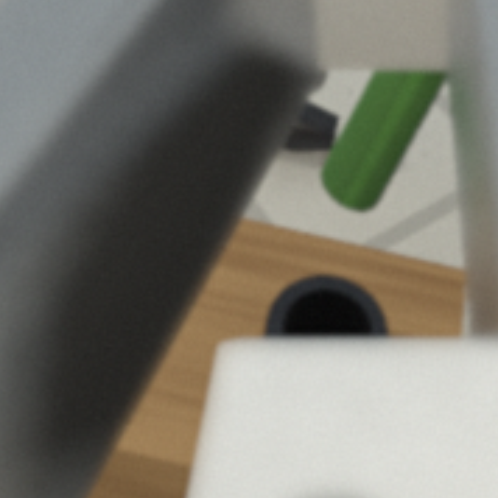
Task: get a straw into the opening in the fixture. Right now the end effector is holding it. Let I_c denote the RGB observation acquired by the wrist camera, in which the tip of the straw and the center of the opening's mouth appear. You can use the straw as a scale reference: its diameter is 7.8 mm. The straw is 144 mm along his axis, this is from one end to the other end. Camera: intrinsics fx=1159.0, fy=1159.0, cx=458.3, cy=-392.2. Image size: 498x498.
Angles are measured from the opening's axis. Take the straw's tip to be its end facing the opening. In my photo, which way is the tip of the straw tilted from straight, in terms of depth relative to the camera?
Toward the camera
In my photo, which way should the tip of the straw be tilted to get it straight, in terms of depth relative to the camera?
Away from the camera
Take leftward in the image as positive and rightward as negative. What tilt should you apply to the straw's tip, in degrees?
-13°
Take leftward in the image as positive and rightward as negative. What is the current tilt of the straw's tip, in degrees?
13°
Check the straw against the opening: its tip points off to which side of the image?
Left
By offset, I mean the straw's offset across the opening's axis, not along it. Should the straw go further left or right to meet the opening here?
right
